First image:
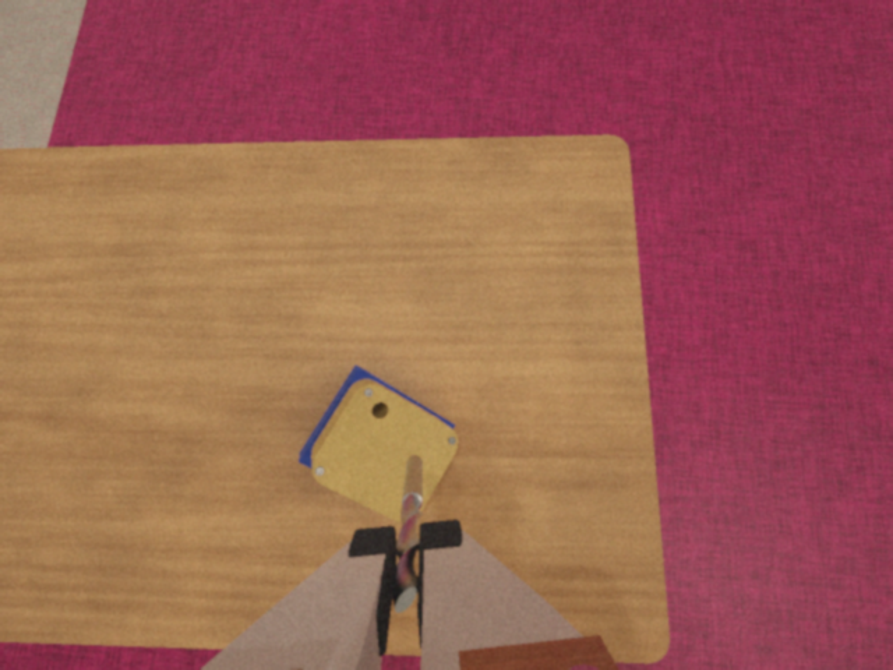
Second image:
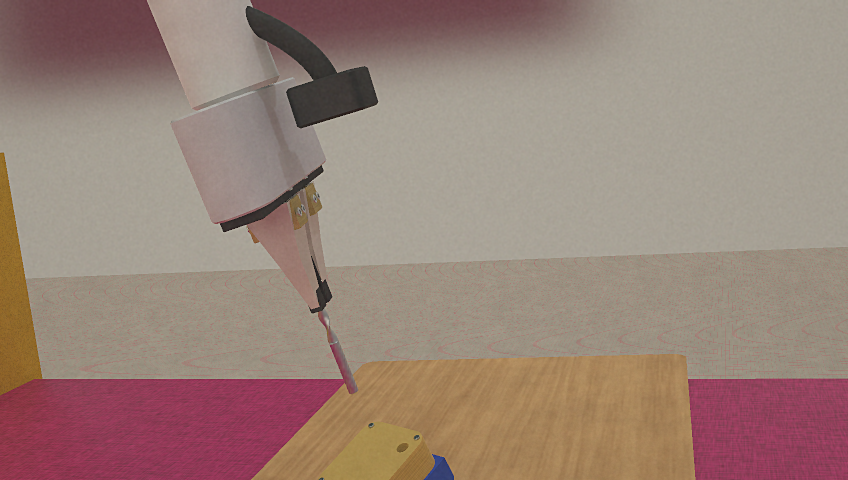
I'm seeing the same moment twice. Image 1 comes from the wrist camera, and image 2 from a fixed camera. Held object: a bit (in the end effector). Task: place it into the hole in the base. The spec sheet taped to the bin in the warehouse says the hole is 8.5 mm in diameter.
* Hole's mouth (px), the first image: (380, 410)
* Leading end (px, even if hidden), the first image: (414, 462)
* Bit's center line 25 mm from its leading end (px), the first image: (413, 489)
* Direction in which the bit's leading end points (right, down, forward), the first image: [-0.05, -0.05, 1.00]
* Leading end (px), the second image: (354, 392)
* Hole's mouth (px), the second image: (402, 447)
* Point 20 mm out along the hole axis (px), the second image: (390, 424)
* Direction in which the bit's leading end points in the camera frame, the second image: [0.35, 0.92, 0.19]
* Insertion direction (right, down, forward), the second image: [0.38, 0.82, 0.44]
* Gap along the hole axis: 0.0542 m
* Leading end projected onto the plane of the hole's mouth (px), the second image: (388, 455)
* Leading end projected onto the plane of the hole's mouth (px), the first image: (388, 428)

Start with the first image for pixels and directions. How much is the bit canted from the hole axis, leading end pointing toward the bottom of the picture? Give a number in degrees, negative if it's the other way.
-1

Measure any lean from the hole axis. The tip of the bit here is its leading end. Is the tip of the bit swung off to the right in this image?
Yes.

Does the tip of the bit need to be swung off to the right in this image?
No.

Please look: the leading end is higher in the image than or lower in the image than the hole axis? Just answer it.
Lower

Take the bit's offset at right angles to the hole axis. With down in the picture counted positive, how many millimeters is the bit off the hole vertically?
9.3 mm
